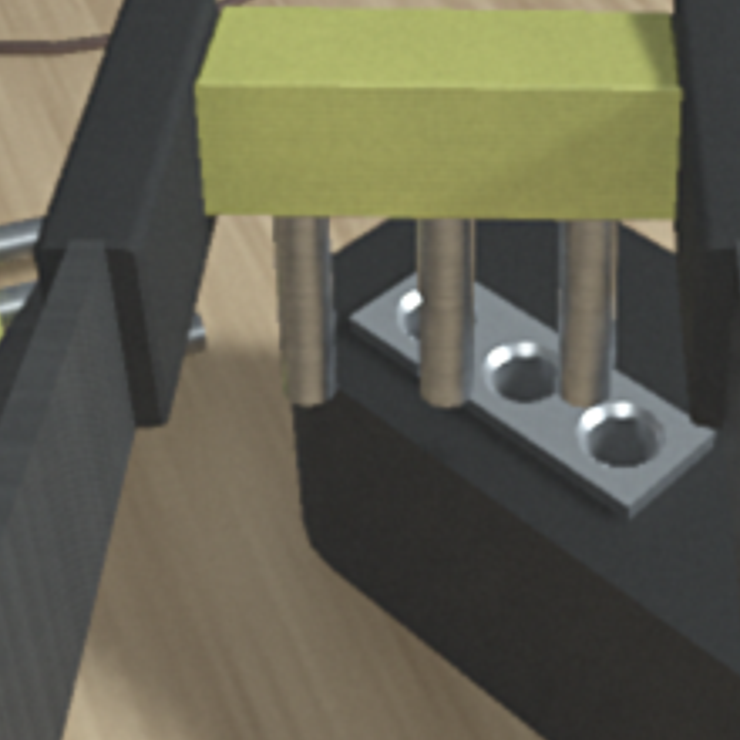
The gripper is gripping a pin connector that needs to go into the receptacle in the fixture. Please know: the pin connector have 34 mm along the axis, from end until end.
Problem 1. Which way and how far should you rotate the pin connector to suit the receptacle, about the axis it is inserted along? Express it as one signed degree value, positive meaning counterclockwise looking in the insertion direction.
-42°

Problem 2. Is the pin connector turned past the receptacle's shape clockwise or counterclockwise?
counterclockwise

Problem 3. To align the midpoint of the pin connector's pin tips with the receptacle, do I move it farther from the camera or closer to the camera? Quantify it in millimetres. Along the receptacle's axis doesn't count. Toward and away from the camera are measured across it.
Farther, 11.3 mm

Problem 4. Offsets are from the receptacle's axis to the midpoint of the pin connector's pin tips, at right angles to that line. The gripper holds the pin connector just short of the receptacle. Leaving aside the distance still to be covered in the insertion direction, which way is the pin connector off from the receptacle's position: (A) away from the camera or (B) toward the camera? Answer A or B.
B

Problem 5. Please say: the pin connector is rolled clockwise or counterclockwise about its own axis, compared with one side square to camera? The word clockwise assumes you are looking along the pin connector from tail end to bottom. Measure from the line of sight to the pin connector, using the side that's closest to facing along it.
Clockwise

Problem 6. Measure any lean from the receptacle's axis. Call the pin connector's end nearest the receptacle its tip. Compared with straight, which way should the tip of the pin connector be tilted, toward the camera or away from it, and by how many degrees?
Away from the camera, 6°

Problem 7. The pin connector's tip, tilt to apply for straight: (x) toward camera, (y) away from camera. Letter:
y

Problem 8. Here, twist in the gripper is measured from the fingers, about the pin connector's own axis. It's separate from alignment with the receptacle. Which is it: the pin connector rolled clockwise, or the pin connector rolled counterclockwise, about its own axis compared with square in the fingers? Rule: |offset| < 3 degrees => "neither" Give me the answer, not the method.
neither
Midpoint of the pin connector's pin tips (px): (447, 389)
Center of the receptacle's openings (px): (525, 372)
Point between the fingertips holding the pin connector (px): (447, 70)
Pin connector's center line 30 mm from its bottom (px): (443, 89)
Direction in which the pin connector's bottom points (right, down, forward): [-0.01, 0.90, 0.44]
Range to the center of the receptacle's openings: 18.1 cm
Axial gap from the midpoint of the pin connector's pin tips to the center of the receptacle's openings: 9.0 mm
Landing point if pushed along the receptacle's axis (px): (449, 462)
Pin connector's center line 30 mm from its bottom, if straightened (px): (438, 109)
